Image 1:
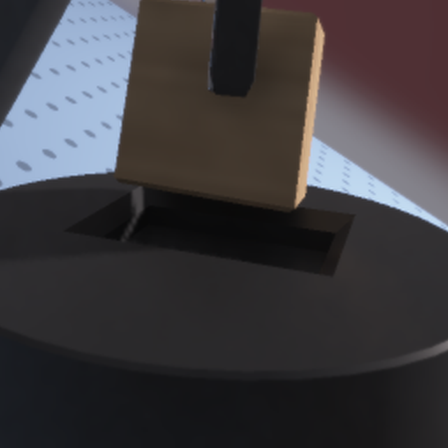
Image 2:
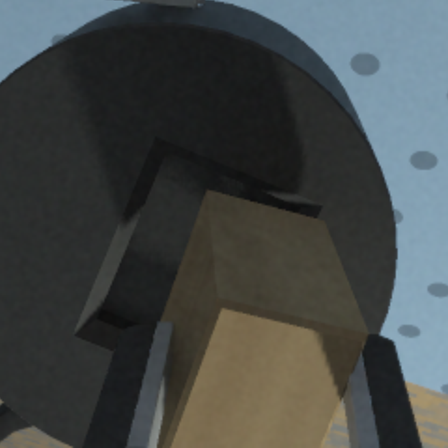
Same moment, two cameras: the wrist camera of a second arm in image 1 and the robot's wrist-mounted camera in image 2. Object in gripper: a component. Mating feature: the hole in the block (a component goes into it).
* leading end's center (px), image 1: (213, 191)
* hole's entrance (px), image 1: (219, 222)
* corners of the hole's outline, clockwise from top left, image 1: (87, 228), (150, 190), (337, 216), (314, 266)
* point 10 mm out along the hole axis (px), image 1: (224, 135)
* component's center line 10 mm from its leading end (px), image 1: (224, 110)
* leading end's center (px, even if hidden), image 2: (237, 278)
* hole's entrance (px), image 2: (196, 271)
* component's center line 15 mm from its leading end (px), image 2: (250, 363)
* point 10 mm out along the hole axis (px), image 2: (187, 314)
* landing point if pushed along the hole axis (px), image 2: (238, 270)
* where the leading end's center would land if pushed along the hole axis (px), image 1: (212, 209)

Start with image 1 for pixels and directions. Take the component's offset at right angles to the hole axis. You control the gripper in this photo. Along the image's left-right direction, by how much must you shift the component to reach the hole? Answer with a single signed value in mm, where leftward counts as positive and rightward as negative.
-1 mm

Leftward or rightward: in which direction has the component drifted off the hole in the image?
Leftward

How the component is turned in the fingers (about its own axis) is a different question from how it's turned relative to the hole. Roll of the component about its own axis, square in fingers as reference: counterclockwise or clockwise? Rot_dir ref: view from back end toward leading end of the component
clockwise

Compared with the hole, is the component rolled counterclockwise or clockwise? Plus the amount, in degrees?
4° counterclockwise

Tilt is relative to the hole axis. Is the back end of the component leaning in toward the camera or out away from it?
away

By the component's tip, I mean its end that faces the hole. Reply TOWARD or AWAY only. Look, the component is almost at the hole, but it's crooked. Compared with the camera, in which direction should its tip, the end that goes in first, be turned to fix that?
AWAY

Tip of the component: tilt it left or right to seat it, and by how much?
Right by 5°

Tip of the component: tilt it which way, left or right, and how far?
5° to the right

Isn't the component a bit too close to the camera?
No

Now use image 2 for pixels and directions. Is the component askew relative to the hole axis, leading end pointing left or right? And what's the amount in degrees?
8° left

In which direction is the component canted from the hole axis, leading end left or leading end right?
left
